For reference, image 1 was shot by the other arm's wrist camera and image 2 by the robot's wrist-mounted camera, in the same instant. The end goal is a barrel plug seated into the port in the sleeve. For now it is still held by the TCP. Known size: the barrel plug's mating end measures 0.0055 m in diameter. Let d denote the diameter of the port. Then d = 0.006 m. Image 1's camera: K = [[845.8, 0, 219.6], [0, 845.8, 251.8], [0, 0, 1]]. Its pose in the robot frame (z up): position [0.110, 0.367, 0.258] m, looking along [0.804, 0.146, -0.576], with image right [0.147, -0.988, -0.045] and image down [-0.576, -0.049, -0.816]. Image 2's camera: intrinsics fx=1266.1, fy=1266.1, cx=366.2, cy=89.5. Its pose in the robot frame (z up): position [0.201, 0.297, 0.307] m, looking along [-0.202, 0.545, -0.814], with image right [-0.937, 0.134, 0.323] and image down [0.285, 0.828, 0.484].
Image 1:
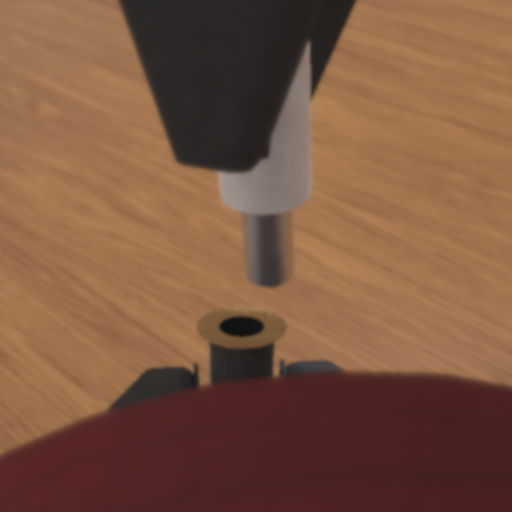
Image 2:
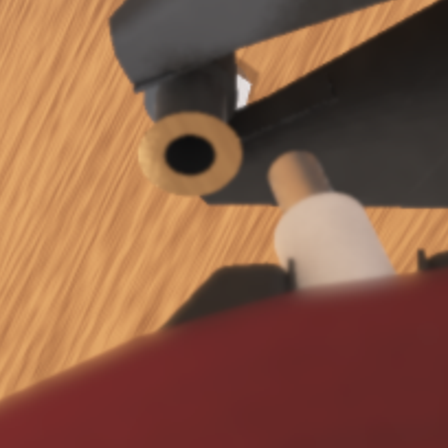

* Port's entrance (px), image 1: (241, 326)
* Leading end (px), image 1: (270, 277)
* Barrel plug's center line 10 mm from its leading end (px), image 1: (266, 199)
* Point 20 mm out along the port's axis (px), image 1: (241, 179)
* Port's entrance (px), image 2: (190, 155)
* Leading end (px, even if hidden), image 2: (292, 168)
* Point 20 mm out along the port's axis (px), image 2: (188, 269)
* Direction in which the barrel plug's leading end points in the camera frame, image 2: [-0.30, -0.52, 0.80]
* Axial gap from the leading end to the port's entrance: 12.6 mm
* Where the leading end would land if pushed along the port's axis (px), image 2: (286, 103)
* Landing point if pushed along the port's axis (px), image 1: (268, 376)

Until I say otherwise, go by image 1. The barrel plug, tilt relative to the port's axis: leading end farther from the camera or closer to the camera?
Farther

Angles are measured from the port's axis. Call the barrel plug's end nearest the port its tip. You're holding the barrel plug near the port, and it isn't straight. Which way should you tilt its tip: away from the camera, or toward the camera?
toward

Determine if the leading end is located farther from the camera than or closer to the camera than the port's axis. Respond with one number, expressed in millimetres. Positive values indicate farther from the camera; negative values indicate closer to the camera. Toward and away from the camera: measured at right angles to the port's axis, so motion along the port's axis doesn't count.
-12.4

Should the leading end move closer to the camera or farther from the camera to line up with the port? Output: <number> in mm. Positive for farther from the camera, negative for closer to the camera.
12.4

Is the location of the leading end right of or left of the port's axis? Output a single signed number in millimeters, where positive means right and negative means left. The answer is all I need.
3.4
